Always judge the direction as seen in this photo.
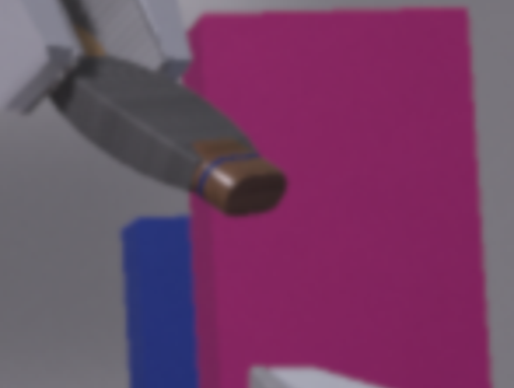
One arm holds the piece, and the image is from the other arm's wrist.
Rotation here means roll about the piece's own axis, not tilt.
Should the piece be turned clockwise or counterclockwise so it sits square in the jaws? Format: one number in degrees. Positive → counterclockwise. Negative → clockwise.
-7
